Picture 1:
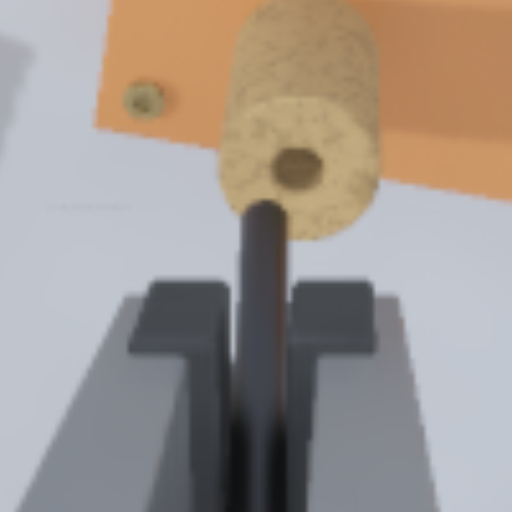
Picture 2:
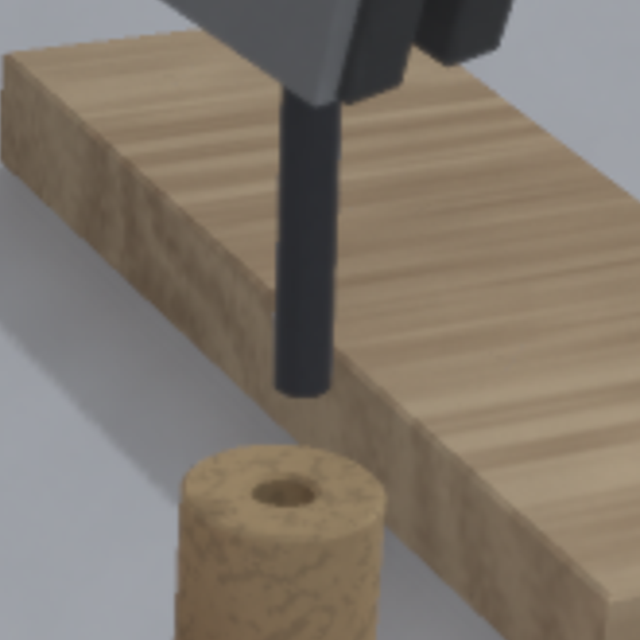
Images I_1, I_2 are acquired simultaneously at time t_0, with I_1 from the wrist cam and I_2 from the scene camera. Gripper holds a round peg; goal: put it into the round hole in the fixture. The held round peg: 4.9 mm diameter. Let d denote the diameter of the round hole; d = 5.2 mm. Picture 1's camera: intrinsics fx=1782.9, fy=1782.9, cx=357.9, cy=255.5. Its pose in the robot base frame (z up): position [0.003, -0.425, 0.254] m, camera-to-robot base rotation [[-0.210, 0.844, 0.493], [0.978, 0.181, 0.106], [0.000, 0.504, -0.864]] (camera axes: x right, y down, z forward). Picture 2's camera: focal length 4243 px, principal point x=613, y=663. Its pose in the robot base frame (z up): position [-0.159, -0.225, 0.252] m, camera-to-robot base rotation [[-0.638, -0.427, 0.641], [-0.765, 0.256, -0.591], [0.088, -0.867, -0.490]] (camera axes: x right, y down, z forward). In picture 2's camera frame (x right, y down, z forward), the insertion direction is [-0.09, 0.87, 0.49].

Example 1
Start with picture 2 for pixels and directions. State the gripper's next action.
Shift the round peg 1.1 mm left and 3.2 mm closer to the camera. Then push it straight in.
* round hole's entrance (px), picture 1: x=299, y=172
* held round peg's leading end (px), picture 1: x=265, y=220
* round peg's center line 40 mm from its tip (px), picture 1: x=259, y=465
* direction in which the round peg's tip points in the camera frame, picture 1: [-0.03, -0.51, 0.86]
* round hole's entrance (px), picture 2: x=283, y=489
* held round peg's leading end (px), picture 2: x=302, y=386
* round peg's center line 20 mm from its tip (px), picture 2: x=309, y=160
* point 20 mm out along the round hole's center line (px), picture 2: x=295, y=264
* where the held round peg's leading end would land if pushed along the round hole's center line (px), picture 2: x=297, y=471
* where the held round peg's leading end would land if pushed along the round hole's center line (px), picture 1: x=268, y=183
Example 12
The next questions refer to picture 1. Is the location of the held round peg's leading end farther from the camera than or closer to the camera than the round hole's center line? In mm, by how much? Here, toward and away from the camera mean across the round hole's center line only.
farther, 1.5 mm
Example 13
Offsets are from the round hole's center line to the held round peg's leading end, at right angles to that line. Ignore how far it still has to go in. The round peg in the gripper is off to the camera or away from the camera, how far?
Away from the camera, 1.5 mm.
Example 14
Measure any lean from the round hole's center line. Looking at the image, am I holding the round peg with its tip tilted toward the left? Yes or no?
Yes
